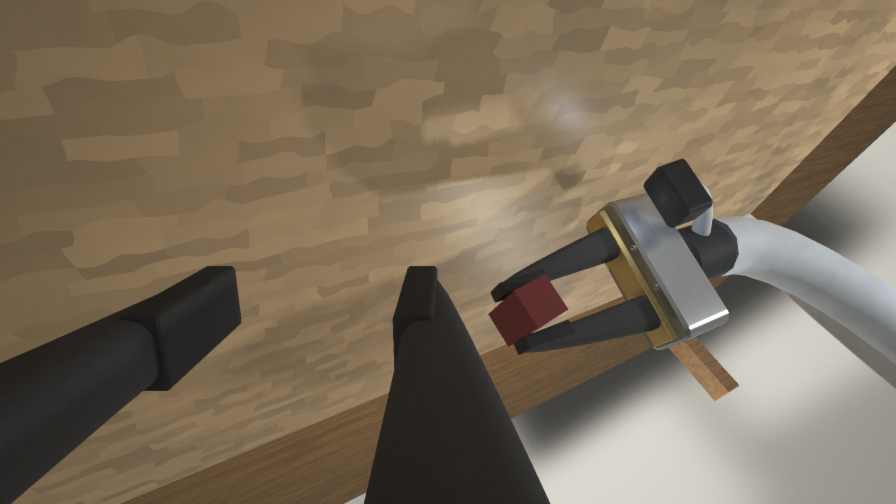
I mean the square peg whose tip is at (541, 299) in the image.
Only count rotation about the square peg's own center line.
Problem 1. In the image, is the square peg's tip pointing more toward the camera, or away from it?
toward
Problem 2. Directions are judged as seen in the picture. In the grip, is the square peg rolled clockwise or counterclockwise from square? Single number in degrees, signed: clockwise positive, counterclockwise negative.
-8.8
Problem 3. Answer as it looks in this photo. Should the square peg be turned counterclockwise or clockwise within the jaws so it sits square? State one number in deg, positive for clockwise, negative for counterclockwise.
8.8
